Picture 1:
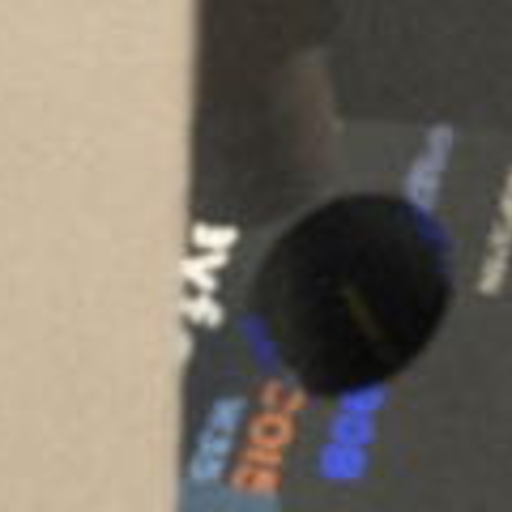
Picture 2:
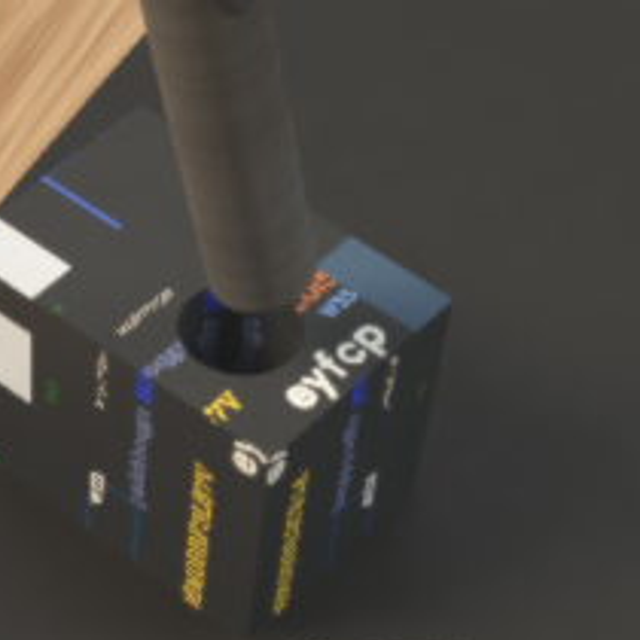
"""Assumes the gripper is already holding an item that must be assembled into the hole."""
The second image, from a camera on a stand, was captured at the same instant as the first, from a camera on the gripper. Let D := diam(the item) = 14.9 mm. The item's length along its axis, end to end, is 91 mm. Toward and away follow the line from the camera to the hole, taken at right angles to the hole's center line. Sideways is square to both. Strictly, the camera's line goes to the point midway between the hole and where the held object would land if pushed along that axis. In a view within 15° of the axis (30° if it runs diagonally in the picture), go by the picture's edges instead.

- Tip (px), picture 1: (251, 173)
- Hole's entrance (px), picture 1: (348, 290)
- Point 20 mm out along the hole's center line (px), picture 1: (252, 129)
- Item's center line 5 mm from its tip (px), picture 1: (239, 124)
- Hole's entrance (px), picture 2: (240, 328)
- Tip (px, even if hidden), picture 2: (264, 279)
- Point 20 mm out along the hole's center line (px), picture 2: (252, 223)
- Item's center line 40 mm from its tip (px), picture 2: (216, 60)
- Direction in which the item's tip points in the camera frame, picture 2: [0.21, 0.52, 0.83]
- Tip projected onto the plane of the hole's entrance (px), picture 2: (256, 345)
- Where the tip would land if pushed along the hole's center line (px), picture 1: (312, 273)

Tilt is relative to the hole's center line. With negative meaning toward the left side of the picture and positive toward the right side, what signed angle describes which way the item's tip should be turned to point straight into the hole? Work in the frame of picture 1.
+14°

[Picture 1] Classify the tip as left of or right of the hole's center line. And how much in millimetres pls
Left, 1.8 mm

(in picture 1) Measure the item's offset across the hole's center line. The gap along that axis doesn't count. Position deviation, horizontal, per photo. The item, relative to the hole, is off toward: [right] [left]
Left

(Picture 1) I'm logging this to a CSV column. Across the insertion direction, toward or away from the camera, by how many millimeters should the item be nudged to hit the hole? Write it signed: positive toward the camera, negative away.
3.4
